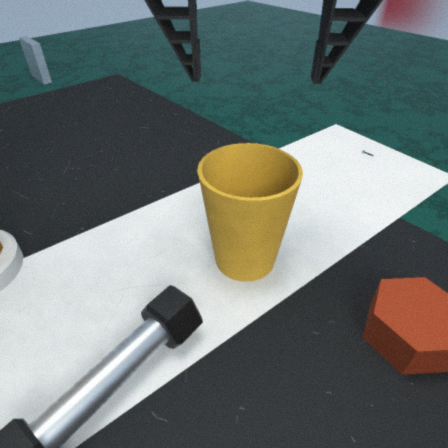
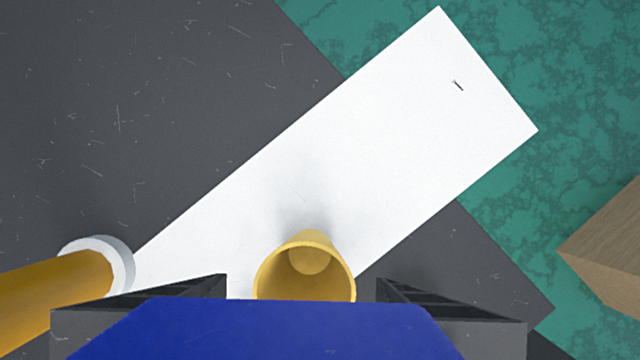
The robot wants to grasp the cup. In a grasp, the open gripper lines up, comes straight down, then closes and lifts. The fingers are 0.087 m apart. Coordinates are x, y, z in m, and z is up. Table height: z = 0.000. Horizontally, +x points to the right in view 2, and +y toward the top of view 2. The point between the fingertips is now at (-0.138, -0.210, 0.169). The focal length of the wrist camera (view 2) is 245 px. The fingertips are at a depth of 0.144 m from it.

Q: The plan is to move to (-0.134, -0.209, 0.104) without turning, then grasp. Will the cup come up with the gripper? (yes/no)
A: no

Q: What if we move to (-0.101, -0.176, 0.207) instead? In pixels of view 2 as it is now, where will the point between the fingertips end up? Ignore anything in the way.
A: (381, 249)

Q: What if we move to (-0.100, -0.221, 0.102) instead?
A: (352, 265)
